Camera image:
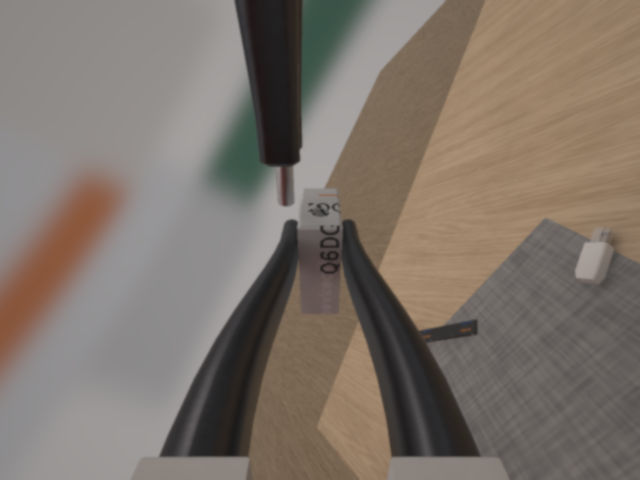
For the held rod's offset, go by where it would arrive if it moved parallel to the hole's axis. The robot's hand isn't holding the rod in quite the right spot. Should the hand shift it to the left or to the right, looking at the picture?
It should shift it to the right.

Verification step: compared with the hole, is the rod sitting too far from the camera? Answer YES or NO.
YES
